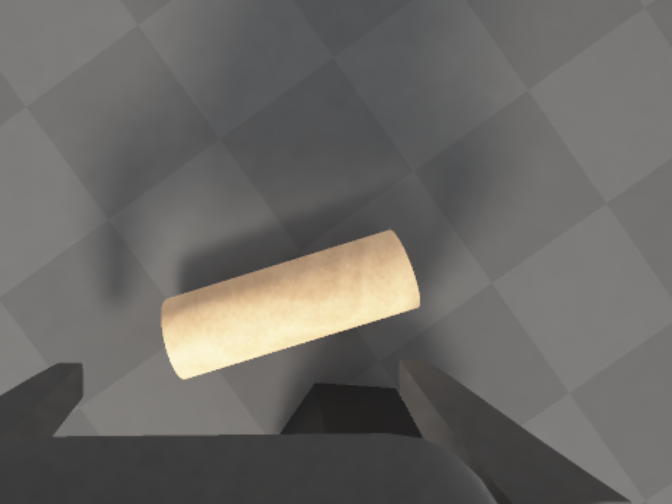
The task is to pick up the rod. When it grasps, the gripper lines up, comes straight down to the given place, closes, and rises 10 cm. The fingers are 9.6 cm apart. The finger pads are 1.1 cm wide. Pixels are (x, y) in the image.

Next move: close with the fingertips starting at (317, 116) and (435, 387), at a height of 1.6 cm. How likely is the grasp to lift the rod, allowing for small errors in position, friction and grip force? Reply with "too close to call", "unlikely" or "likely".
too close to call
